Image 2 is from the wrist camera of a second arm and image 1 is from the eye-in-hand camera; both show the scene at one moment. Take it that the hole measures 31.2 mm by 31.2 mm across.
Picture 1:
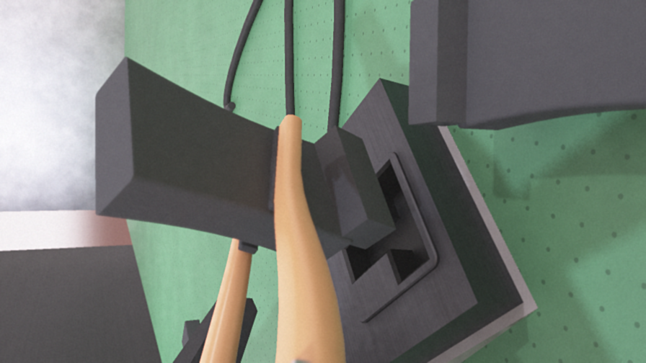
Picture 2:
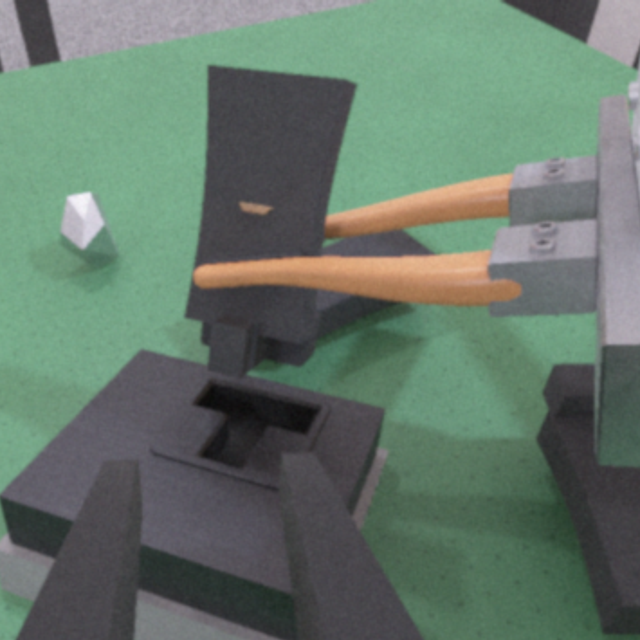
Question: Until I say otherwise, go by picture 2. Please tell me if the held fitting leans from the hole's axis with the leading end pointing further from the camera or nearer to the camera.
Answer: Nearer
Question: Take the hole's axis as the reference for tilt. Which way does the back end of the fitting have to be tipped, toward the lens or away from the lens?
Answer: Toward the lens
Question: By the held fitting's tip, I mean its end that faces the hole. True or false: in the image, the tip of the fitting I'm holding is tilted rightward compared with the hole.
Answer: False
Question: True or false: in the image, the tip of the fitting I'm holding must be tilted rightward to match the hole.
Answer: True
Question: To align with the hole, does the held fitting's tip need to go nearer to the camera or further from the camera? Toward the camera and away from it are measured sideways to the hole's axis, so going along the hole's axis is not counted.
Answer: Nearer
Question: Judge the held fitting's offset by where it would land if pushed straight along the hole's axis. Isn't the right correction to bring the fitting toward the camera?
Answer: Yes
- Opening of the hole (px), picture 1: [375, 237]
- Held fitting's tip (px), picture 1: [341, 211]
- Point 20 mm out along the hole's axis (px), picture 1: [316, 233]
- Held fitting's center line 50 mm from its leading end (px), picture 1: [182, 155]
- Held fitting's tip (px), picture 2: [244, 360]
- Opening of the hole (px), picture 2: [243, 424]
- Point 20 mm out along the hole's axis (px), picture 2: [246, 359]
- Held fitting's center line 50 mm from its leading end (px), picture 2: [272, 149]
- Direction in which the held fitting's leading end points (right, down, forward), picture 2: [-0.12, 0.91, 0.41]
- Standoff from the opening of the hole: 15 mm
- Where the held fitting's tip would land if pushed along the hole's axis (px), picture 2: [242, 407]
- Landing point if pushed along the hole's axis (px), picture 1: [385, 215]
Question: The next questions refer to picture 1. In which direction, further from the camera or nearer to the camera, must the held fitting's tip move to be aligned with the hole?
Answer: Further
